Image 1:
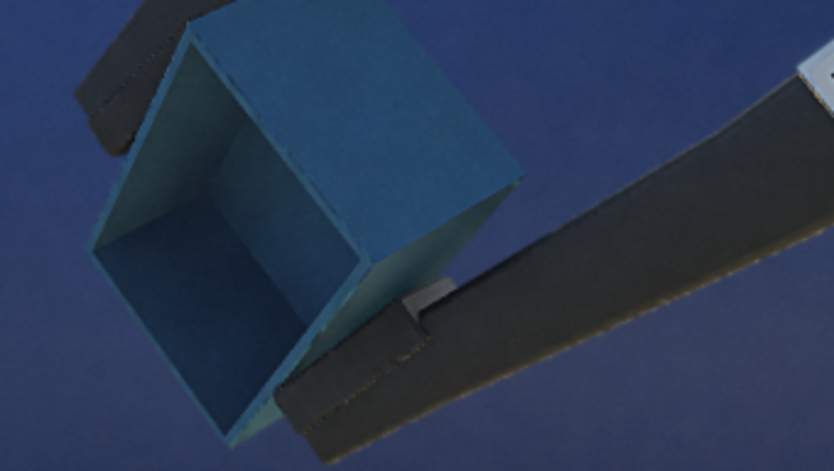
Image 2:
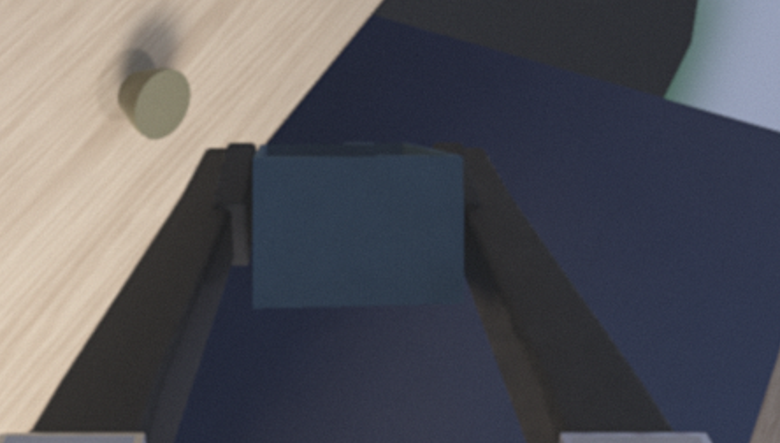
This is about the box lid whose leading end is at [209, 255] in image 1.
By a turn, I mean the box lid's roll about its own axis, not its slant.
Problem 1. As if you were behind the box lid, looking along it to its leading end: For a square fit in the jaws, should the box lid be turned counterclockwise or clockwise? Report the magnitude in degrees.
Counterclockwise, 4 degrees

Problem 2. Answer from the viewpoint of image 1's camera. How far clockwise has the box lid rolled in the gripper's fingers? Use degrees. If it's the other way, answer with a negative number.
-4
